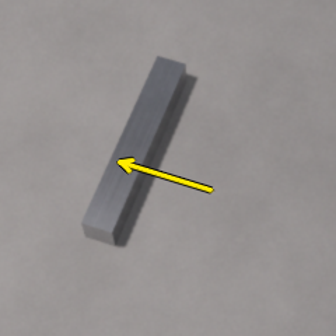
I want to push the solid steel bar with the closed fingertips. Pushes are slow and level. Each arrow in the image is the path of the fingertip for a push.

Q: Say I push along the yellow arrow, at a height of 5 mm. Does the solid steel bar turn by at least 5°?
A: Yes
